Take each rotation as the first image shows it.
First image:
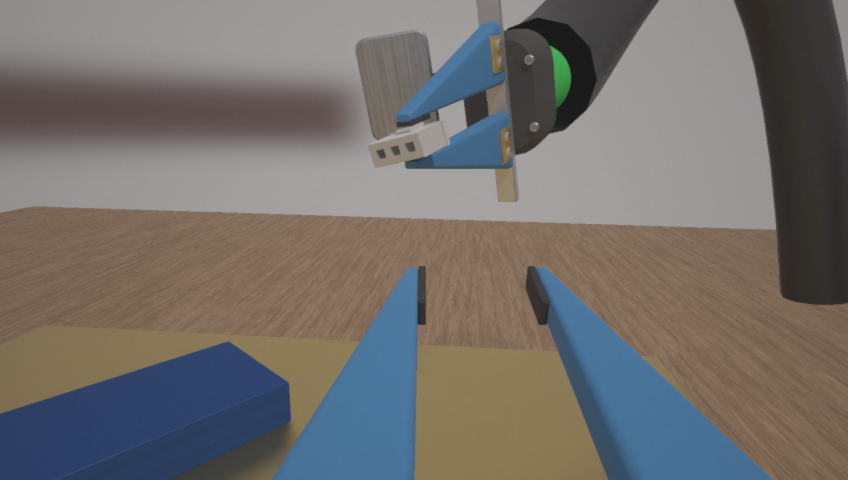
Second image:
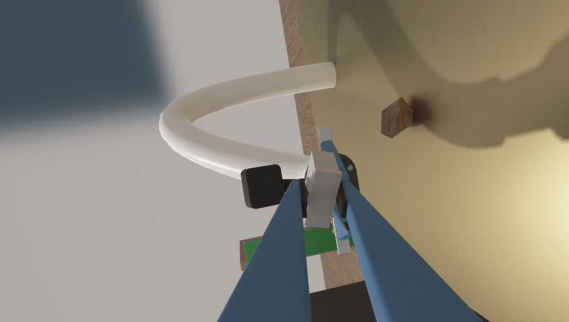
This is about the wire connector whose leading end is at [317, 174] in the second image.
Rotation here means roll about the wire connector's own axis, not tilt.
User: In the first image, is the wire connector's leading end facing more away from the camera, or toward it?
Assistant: toward

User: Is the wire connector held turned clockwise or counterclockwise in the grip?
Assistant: counterclockwise
